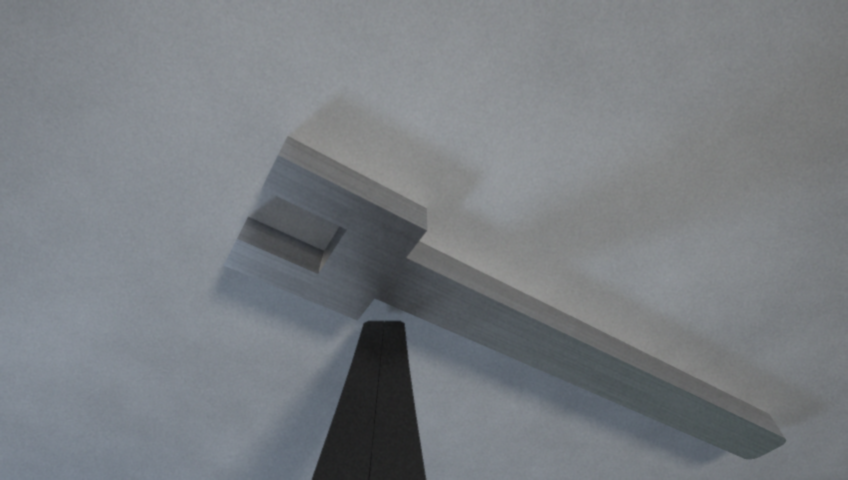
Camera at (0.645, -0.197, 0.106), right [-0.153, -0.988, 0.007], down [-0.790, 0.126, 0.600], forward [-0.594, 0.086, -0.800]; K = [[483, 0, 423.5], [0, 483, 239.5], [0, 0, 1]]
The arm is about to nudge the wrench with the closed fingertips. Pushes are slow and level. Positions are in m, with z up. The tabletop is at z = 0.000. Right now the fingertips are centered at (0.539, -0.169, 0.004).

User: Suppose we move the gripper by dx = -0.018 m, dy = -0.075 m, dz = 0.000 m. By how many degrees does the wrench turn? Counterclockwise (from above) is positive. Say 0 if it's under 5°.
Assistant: 0
